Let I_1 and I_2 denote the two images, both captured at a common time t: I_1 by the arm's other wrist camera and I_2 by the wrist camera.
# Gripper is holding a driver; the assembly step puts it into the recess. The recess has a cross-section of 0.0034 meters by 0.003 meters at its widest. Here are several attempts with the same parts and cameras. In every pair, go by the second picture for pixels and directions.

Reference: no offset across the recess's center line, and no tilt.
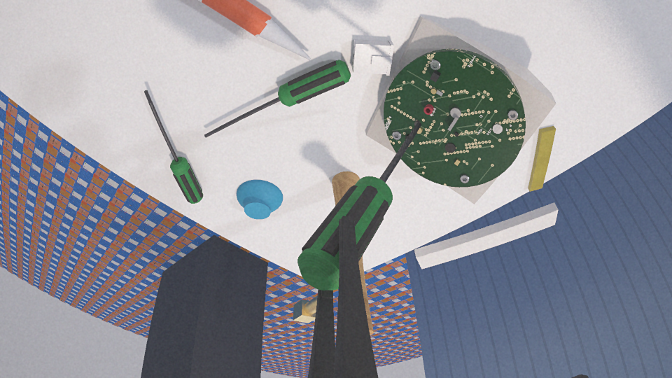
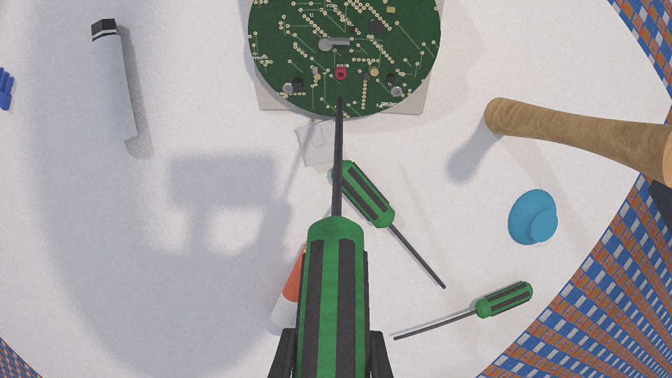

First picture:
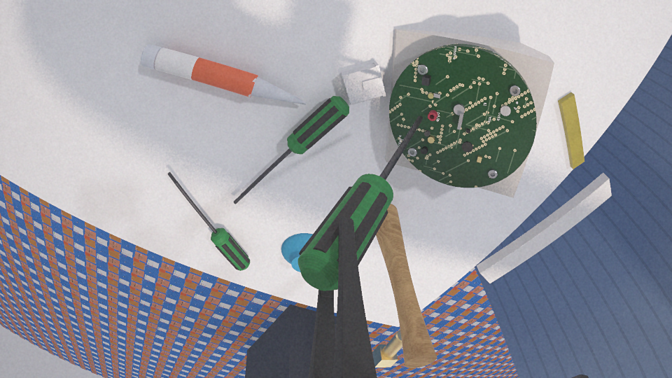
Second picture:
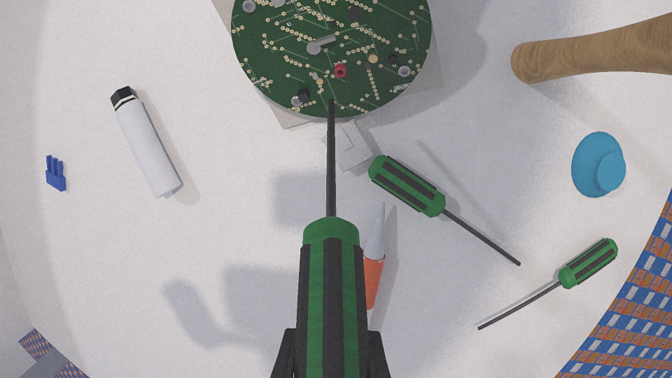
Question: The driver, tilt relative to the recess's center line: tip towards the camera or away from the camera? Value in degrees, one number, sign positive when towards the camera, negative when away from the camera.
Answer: -1
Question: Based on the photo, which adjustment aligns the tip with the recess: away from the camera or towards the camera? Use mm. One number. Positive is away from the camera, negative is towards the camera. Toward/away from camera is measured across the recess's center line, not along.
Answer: -5.5
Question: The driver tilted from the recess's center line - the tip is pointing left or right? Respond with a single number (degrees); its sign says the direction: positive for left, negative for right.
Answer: +2

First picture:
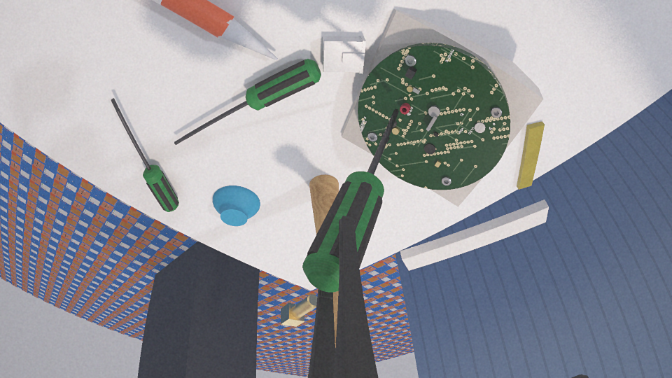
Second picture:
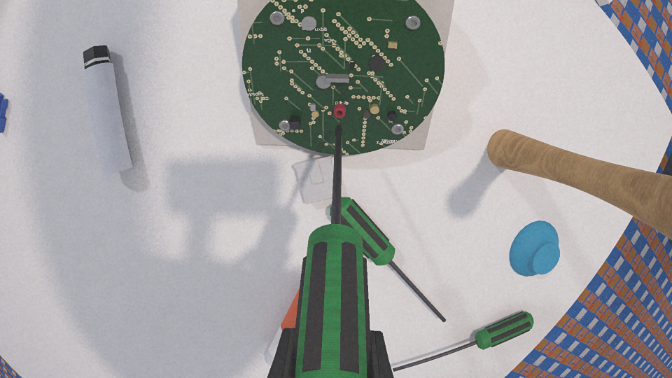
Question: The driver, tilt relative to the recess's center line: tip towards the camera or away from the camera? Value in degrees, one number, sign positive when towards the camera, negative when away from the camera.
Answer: -6
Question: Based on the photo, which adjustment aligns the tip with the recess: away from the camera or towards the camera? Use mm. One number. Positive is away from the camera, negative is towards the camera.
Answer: -3.5
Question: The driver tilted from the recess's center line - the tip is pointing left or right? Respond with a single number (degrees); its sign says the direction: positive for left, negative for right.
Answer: 0

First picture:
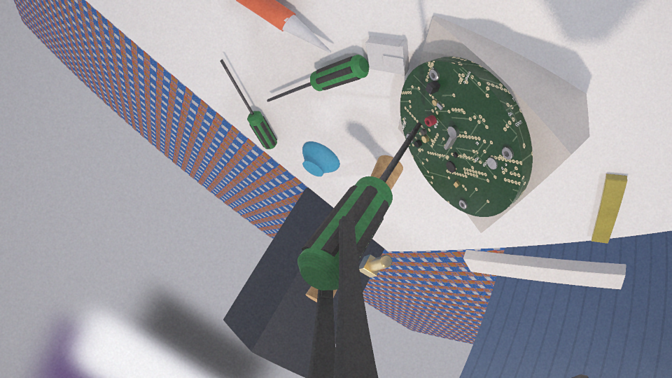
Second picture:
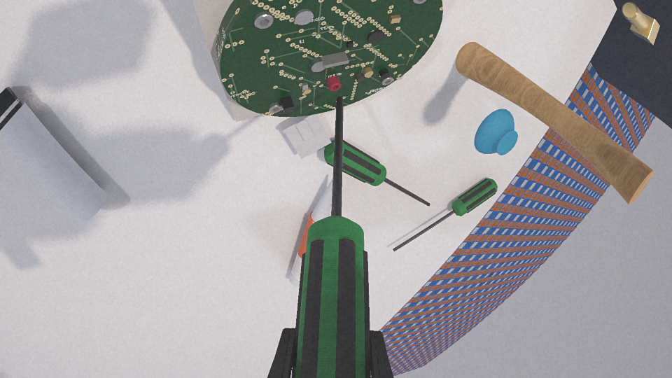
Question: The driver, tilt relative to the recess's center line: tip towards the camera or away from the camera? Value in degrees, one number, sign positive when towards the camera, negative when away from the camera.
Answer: -33
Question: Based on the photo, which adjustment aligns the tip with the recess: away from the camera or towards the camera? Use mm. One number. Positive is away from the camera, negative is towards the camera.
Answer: -1.3
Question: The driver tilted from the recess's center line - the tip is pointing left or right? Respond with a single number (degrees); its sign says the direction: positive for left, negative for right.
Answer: -12

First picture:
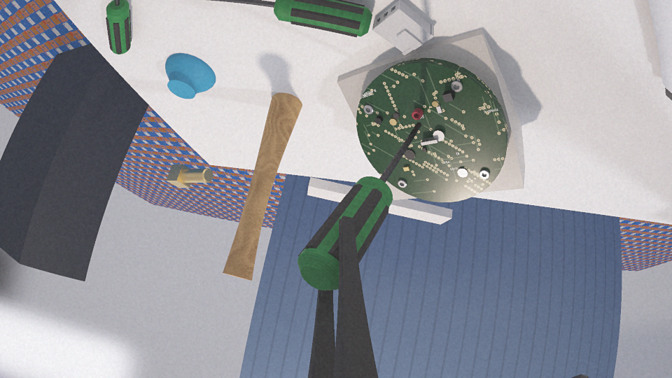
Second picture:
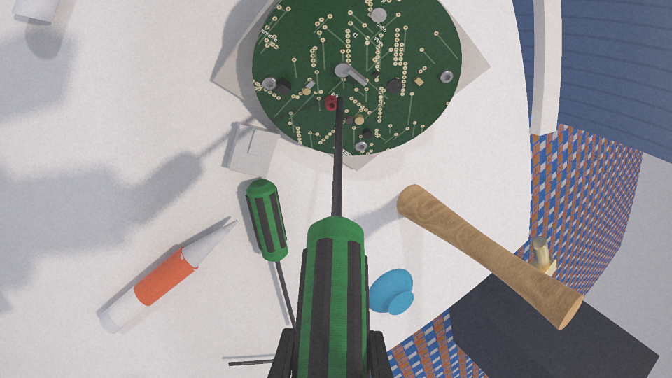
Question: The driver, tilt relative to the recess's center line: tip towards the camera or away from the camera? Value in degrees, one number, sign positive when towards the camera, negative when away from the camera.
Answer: -1
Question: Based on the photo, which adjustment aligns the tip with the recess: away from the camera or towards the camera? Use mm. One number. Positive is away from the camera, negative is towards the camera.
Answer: +3.5
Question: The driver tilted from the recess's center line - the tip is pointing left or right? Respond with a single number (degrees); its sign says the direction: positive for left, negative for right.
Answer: -5

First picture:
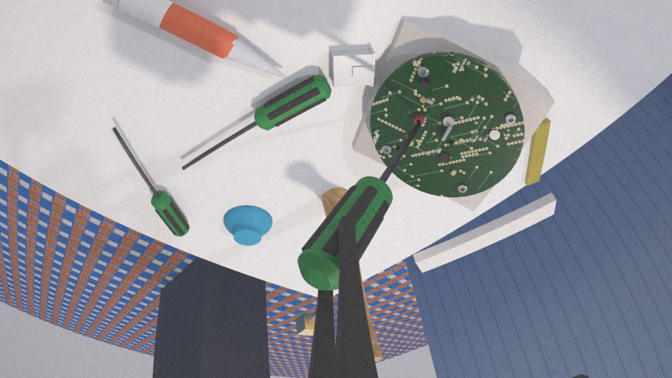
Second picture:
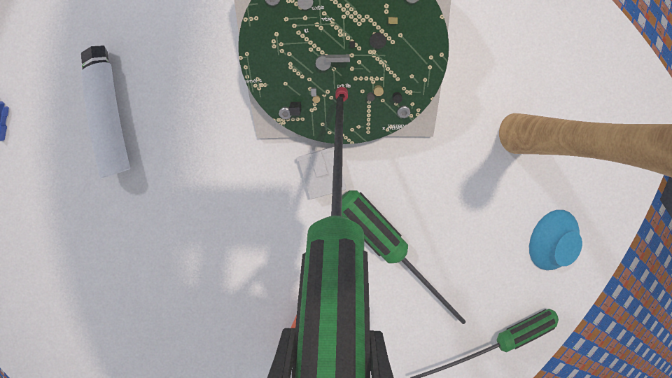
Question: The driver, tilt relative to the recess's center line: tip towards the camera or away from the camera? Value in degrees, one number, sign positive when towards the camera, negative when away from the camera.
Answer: +5
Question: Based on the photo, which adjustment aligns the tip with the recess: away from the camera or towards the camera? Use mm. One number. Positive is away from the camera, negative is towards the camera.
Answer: +0.8
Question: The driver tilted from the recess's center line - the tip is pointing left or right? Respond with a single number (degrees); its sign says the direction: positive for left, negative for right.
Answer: 0
